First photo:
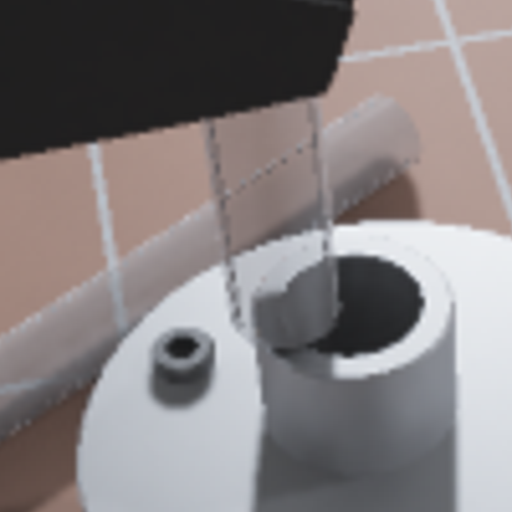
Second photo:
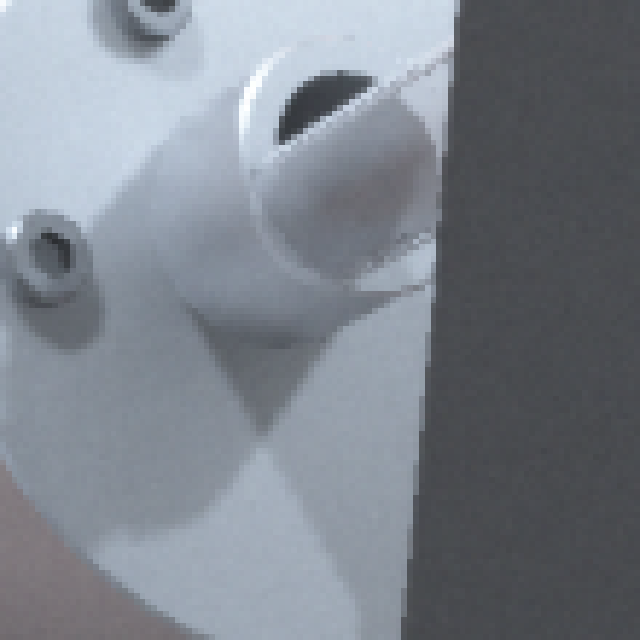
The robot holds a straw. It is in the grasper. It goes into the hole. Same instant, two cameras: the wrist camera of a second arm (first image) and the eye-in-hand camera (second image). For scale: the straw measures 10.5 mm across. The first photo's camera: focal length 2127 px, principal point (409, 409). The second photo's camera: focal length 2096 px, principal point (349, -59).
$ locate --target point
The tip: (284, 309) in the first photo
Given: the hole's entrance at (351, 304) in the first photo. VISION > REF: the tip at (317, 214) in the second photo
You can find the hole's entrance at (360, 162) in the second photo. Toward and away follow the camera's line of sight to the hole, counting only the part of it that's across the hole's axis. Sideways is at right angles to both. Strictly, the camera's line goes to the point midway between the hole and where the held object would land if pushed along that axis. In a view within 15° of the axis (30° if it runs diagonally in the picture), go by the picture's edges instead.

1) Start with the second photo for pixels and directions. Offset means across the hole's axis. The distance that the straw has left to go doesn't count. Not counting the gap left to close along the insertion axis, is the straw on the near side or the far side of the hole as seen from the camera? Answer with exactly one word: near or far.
near

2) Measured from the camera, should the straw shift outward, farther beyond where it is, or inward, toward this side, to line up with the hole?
Outward

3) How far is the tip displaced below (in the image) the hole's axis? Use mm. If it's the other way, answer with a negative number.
1.6

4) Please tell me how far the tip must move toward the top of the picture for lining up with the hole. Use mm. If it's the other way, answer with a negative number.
1.6
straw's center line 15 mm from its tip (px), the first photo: (270, 192)
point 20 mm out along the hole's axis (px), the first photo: (338, 146)
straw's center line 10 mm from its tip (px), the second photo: (396, 167)
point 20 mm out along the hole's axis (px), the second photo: (528, 62)
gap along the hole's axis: 0.9 mm
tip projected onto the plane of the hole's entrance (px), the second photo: (310, 218)
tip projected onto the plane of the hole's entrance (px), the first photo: (285, 315)
